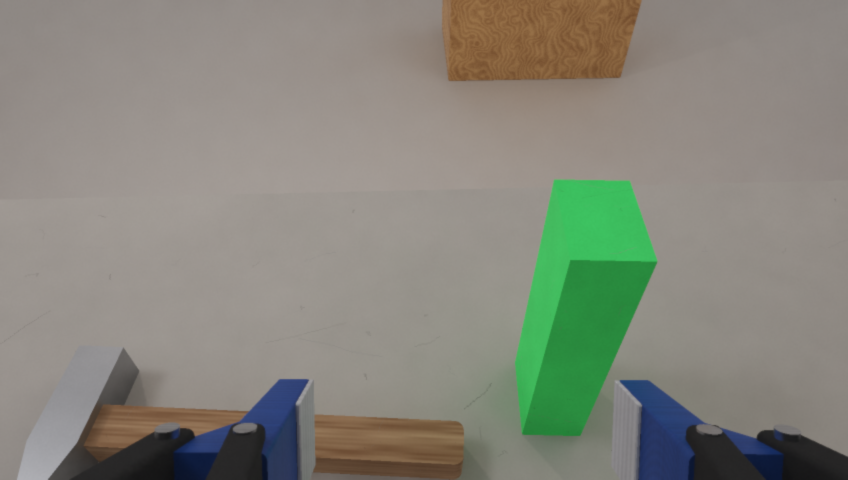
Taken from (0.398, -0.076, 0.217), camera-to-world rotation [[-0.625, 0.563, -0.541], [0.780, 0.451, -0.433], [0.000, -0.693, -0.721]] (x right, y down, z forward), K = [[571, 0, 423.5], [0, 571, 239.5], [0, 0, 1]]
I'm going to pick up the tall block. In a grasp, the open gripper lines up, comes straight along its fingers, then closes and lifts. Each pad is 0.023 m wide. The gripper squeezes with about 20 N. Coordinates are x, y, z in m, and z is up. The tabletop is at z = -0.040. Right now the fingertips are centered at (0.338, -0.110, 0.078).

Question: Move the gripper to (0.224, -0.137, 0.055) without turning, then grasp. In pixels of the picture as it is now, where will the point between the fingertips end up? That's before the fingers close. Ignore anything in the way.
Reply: (569, 210)

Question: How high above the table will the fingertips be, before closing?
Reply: 0.095 m

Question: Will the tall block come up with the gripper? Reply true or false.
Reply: true

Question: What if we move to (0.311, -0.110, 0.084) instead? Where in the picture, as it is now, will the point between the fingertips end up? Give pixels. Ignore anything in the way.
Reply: (521, 341)

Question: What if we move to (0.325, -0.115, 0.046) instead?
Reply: (471, 430)

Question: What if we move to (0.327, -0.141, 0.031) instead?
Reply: (404, 410)

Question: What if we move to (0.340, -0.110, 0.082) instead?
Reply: (459, 421)

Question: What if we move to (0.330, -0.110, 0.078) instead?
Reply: (481, 400)

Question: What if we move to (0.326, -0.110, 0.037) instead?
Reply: (479, 453)

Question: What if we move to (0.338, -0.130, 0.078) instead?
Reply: (404, 379)
